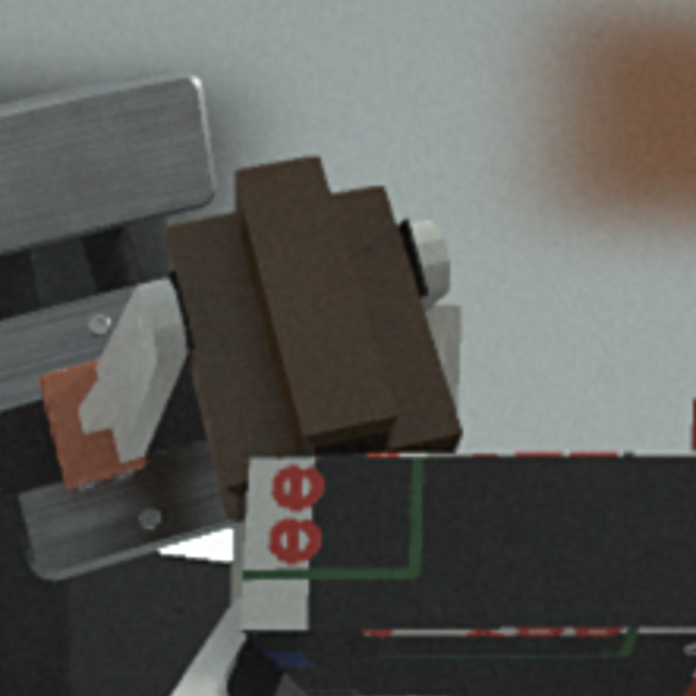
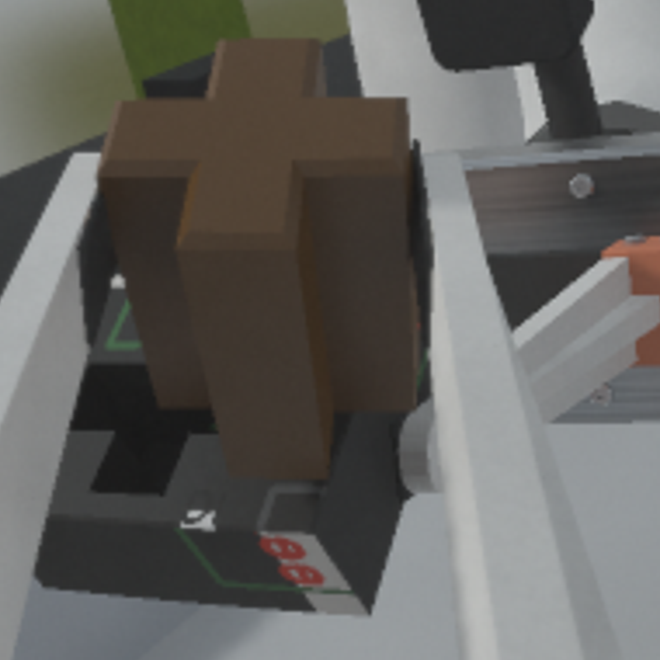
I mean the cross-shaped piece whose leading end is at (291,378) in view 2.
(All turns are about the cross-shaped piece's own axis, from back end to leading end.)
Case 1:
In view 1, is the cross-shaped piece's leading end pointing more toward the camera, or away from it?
Toward

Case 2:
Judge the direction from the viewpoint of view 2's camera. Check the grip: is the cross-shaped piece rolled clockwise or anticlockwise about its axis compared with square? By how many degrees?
3.9 degrees clockwise
